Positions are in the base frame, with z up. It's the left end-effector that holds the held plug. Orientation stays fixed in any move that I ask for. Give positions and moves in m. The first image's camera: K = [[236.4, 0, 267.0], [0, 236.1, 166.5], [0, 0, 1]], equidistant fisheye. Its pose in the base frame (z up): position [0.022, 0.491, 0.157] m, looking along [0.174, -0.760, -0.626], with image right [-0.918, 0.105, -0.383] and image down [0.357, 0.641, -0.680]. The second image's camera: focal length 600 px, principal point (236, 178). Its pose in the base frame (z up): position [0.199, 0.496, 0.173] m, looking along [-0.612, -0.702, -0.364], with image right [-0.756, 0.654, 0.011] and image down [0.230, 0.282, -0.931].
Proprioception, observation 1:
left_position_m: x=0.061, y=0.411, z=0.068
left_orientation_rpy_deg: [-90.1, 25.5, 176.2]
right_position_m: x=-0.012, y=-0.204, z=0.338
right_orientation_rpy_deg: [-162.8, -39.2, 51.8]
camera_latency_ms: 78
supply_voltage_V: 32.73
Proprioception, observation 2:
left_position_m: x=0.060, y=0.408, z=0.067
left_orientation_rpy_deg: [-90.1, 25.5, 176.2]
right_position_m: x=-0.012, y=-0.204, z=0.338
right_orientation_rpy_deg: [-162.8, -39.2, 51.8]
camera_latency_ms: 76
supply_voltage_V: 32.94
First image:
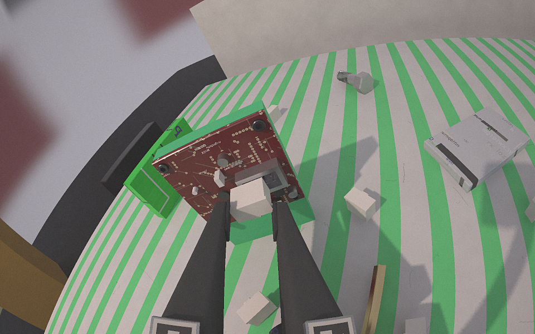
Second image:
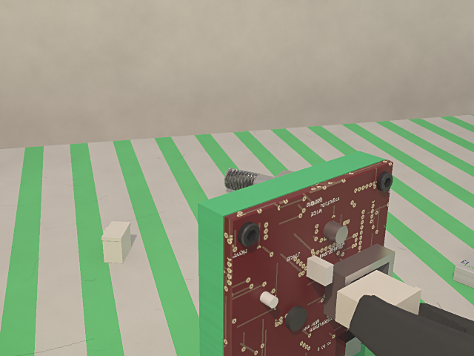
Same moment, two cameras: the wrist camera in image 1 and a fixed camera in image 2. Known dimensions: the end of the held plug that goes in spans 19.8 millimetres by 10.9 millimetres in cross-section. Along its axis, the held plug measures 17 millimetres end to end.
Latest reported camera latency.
76 ms

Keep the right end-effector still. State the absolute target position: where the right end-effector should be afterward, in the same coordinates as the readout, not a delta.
x=-0.012, y=-0.204, z=0.338
